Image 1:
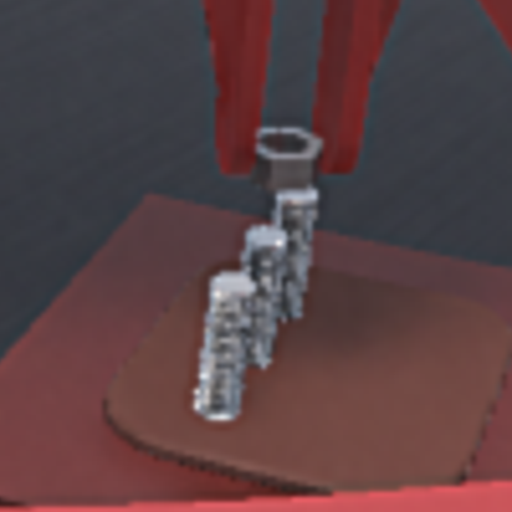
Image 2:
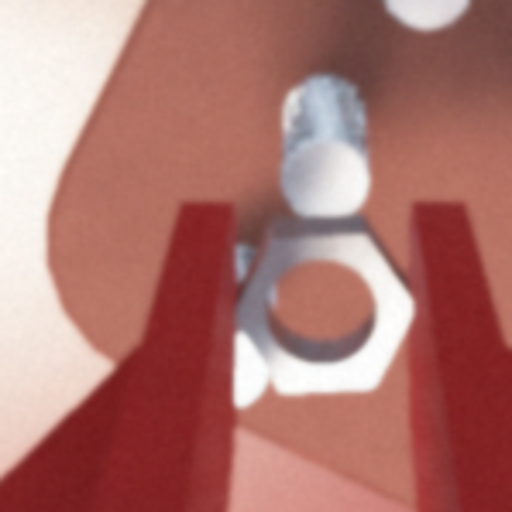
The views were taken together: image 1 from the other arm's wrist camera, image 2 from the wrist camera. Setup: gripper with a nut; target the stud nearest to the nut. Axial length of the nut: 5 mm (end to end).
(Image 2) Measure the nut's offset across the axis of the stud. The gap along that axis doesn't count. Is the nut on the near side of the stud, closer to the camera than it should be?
No
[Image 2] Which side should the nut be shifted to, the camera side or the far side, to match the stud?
The camera side, 4 mm.
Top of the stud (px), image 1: [267, 235]
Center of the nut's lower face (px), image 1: [280, 176]
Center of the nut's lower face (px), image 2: [322, 287]
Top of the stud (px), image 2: [325, 180]
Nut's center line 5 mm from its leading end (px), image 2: [322, 312]
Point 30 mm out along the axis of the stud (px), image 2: [325, 323]
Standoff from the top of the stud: 11 mm
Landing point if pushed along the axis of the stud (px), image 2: [322, 237]
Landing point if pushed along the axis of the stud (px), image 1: [271, 249]
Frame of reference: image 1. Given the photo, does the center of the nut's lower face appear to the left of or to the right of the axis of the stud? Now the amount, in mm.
Right, 1 mm
